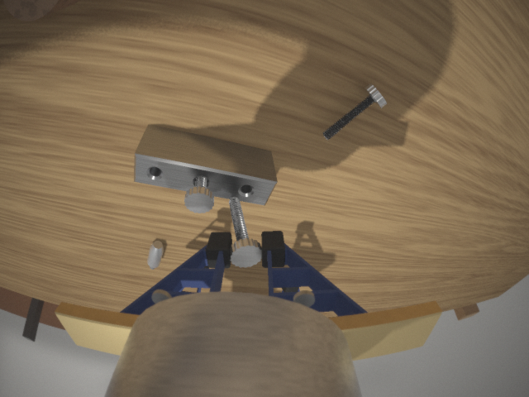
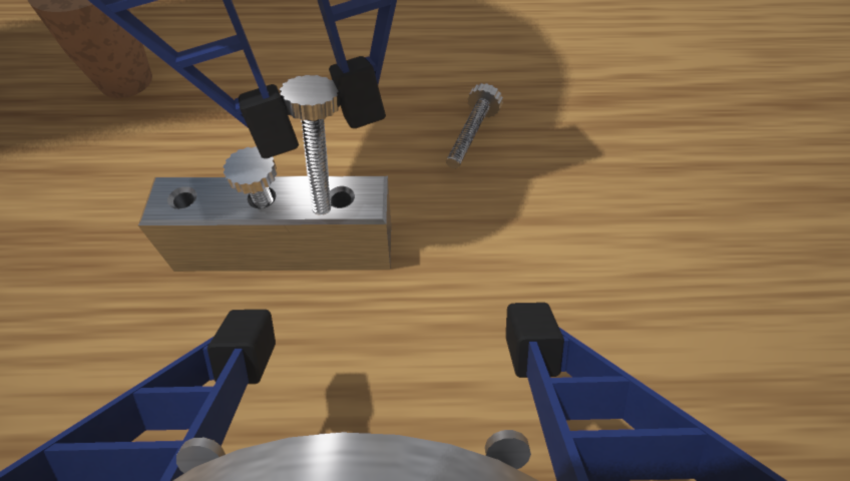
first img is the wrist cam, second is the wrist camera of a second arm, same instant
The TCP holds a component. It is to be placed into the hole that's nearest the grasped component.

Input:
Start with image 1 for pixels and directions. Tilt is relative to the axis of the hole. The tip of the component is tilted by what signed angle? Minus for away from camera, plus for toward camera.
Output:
-9°
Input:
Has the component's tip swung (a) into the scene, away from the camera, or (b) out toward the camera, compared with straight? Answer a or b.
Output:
a
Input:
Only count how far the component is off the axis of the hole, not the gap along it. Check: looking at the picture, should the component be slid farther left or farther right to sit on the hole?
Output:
Farther right
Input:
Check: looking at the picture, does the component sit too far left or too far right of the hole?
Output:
Too far left
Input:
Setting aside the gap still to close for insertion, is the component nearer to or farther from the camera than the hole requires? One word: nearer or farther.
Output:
farther
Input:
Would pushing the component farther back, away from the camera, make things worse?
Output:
Yes
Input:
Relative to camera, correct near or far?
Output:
Near
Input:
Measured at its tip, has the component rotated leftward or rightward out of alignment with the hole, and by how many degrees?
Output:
Leftward, 7°
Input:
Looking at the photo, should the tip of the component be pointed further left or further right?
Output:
It should be pointed further right.
